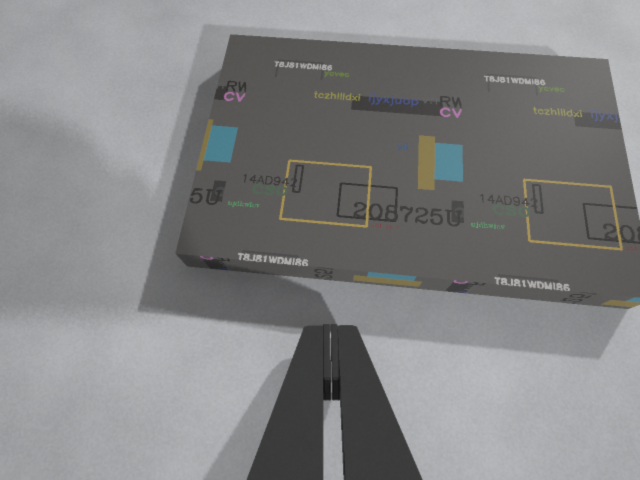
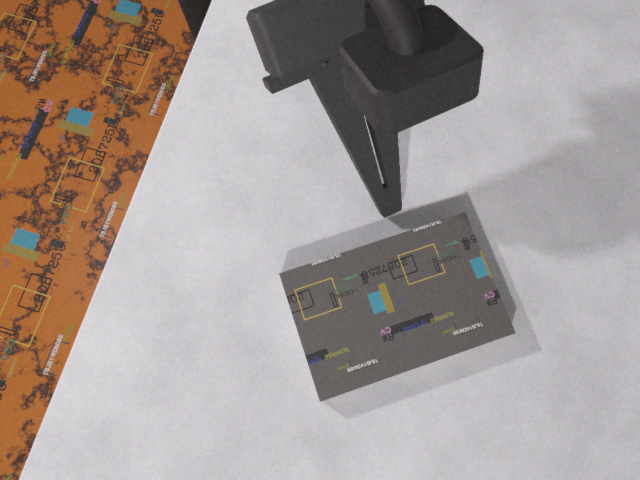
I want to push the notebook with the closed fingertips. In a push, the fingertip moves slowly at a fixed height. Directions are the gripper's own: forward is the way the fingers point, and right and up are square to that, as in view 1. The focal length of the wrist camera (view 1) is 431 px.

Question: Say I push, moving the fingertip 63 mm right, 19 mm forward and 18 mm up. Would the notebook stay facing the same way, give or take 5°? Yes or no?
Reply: No

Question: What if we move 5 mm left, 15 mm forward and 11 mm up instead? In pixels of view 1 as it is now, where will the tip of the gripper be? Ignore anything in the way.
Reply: (313, 272)

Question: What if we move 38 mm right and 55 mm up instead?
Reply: (505, 123)

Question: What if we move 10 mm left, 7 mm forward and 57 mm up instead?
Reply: (286, 113)

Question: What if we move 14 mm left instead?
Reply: (277, 334)
